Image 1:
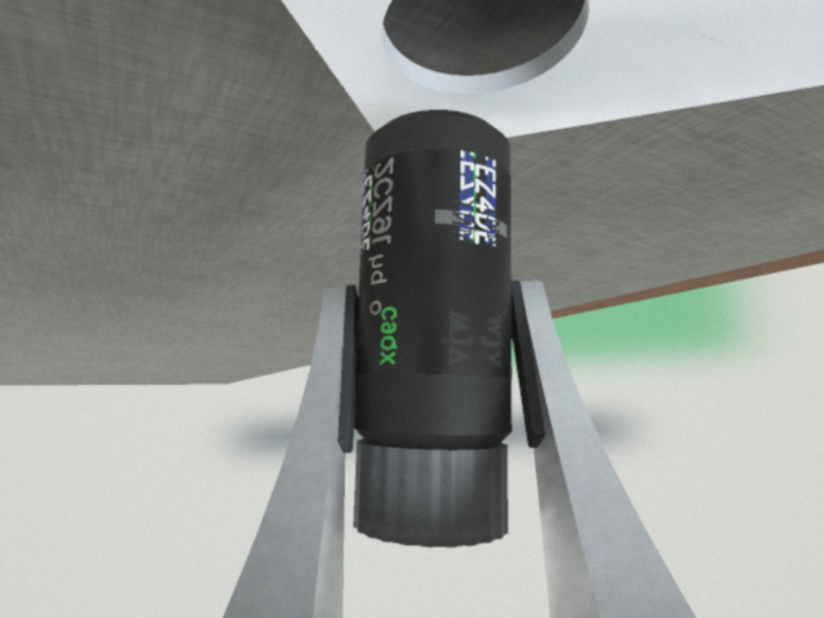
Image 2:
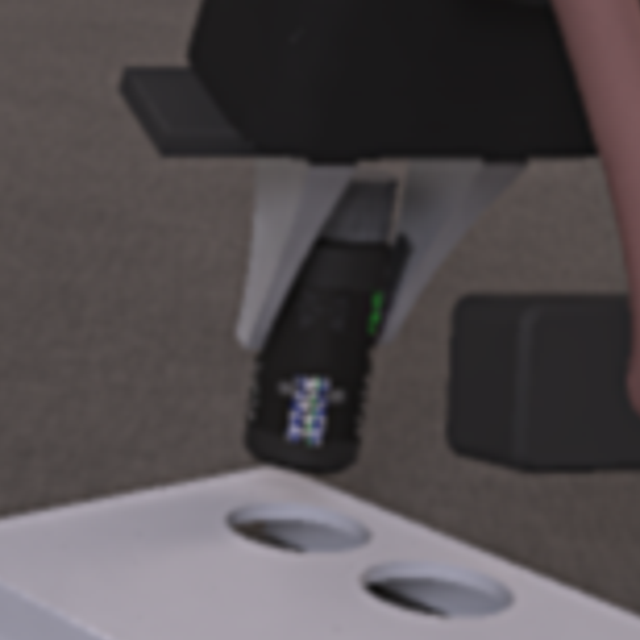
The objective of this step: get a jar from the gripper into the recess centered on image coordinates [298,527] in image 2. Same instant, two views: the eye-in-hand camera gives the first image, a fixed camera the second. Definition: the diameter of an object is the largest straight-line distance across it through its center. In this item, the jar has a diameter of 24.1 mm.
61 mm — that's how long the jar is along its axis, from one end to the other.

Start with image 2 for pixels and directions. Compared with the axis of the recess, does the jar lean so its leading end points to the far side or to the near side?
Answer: Near side
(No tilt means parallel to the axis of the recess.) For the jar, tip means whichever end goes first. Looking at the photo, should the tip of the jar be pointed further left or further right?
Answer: It should be pointed further right.
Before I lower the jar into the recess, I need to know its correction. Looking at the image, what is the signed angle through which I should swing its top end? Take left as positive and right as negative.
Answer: 2°
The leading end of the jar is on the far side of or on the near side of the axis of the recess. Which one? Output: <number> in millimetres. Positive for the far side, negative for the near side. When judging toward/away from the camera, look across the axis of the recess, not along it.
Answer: 15.0
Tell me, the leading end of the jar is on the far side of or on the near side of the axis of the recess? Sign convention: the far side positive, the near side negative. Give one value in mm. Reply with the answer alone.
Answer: 15.0
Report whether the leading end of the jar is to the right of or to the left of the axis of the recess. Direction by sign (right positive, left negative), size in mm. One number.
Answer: -1.5
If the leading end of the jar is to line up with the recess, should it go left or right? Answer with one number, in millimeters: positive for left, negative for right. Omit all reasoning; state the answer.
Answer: -1.5
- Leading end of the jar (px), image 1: (437, 141)
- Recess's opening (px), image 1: (482, 34)
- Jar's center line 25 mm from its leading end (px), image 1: (434, 287)
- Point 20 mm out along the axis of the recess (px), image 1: (490, 162)
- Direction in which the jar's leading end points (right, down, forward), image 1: [0.03, -0.99, 0.16]
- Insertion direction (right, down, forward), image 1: [-0.03, -0.98, 0.18]
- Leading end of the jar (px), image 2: (298, 460)
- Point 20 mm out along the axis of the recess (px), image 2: (309, 433)
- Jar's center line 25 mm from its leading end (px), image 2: (316, 343)
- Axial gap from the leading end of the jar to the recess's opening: 9.4 mm
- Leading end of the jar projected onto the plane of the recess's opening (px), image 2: (294, 503)
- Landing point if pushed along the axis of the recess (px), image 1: (435, 91)
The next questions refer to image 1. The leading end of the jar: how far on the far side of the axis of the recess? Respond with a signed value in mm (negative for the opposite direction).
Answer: 12.8
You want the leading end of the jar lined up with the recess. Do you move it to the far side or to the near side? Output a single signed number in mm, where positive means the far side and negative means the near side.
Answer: -12.8
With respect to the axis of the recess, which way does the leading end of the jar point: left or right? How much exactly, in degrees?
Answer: 3° right
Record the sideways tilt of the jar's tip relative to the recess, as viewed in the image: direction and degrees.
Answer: Right, 3°
